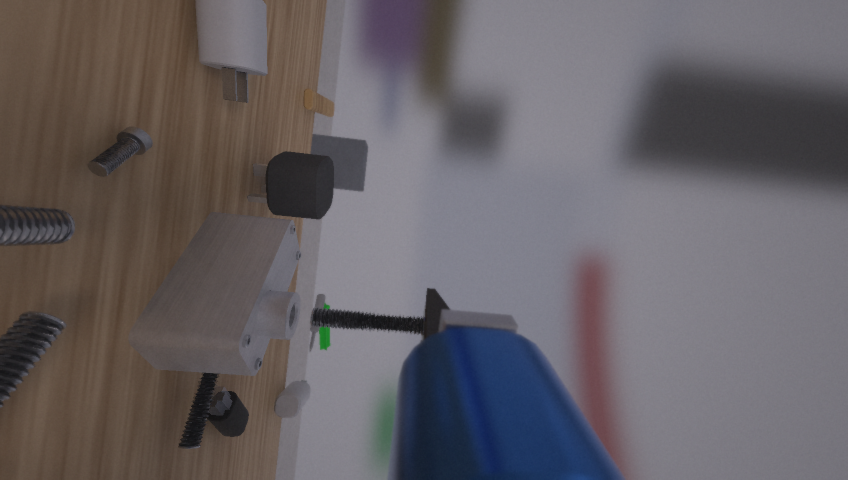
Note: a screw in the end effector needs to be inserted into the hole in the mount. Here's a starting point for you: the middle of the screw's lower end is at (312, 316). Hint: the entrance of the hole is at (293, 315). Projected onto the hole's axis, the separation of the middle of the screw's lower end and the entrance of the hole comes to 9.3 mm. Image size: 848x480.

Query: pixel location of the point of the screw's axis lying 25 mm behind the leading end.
(362, 320)
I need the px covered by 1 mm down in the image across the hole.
2.1
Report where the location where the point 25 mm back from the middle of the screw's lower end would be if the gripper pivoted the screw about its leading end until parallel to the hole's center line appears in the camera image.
(362, 320)
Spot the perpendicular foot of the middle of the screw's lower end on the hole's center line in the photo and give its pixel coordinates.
(312, 317)
